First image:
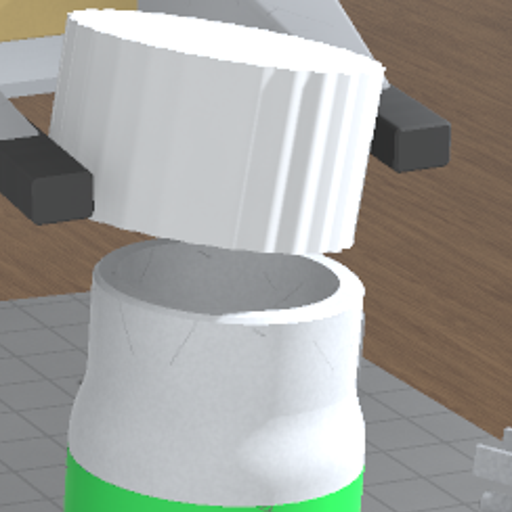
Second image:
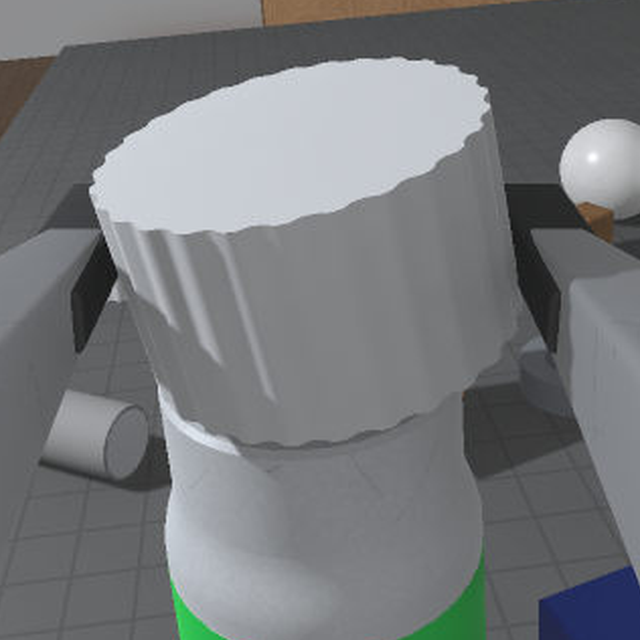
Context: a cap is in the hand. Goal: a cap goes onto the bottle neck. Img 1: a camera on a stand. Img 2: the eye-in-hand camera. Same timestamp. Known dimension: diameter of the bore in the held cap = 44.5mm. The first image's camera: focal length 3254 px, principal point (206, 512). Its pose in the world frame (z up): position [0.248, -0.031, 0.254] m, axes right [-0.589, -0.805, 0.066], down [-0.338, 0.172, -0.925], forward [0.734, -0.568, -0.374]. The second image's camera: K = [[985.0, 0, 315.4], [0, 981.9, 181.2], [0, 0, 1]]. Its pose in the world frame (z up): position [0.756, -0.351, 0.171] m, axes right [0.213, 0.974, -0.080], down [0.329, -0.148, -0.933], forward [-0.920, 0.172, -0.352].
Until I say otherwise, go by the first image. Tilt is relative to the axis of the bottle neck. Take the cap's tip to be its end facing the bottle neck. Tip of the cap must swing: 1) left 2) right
2
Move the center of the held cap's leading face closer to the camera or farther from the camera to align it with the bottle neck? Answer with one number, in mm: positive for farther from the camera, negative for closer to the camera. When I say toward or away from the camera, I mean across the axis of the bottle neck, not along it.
-1.9
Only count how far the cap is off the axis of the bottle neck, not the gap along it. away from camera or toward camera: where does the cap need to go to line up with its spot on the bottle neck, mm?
toward camera, 1.9 mm
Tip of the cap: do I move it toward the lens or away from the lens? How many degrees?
Away from the lens, 7°
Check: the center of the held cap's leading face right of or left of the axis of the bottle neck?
Left
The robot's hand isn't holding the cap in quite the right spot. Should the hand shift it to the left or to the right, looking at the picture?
It should shift it to the right.
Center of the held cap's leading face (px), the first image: (196, 216)
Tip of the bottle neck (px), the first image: (228, 275)
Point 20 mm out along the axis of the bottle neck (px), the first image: (237, 153)
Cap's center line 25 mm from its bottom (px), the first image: (223, 59)
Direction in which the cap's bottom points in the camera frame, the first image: [-0.17, 0.95, 0.25]
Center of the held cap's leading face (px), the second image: (335, 319)
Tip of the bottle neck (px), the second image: (308, 362)
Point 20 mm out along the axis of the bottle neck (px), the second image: (296, 233)
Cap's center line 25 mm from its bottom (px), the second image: (292, 153)
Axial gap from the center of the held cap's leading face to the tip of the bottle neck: 8.8 mm
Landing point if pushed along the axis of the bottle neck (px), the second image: (339, 375)
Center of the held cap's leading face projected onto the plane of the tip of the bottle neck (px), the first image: (193, 269)
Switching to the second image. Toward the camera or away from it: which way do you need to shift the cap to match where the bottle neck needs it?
Away
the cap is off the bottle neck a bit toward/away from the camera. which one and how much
toward, 4.3 mm
